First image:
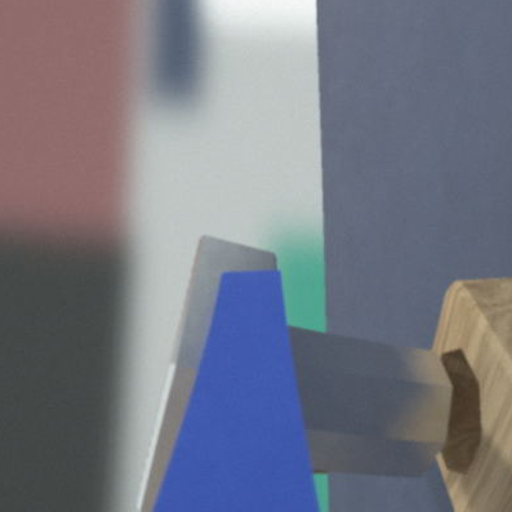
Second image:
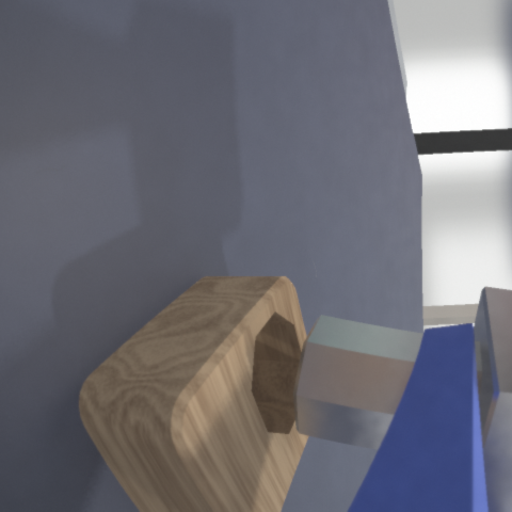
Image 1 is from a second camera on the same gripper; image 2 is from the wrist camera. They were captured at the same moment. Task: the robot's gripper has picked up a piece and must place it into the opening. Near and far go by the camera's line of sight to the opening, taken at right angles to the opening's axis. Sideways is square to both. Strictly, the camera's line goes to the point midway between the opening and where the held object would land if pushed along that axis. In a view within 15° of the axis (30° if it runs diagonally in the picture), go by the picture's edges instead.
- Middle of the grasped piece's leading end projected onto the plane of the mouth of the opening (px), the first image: [454, 411]
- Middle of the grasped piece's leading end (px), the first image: [420, 414]
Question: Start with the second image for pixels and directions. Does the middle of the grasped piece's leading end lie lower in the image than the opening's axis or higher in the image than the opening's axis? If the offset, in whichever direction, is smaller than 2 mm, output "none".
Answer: none
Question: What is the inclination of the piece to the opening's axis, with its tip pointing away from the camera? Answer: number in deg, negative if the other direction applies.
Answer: -9
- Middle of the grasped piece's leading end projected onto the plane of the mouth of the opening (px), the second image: [281, 374]
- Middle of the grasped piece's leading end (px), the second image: [310, 375]
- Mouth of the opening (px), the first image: [454, 411]
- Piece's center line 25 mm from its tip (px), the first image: [335, 404]
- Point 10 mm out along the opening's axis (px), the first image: [420, 414]
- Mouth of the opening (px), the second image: [280, 374]
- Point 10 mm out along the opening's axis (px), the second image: [311, 376]
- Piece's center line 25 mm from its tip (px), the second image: [393, 391]
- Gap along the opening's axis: 9.9 mm
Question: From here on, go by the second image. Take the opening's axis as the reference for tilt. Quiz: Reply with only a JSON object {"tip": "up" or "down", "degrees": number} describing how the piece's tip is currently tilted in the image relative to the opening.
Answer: {"tip": "up", "degrees": 10}
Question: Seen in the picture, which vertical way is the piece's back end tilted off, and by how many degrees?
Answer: Down, 10°
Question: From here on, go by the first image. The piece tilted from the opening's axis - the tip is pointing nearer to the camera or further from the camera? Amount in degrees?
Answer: 10 degrees further
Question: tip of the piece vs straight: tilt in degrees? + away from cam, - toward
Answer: +10°
